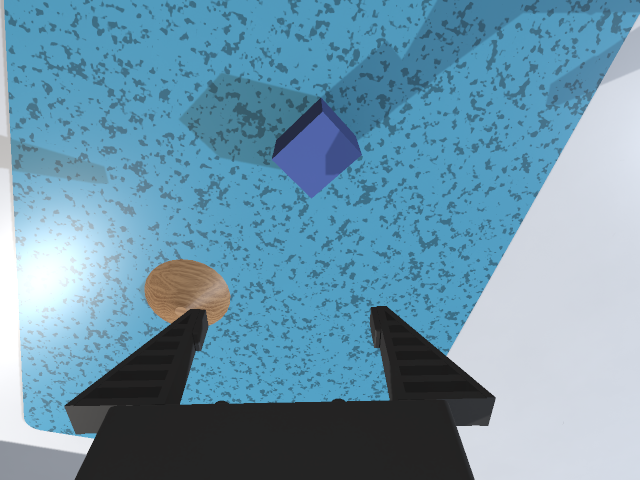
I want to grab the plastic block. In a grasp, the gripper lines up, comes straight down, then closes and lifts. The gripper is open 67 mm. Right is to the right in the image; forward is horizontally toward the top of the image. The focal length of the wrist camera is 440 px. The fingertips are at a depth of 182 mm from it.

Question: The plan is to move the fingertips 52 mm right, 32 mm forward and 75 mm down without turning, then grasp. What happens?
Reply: A finger hits the plastic block on the way in.

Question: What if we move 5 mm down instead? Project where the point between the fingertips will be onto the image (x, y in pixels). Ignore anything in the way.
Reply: (289, 308)

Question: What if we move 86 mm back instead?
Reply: (294, 450)

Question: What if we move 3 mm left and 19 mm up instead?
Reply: (279, 349)

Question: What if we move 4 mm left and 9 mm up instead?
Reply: (277, 331)
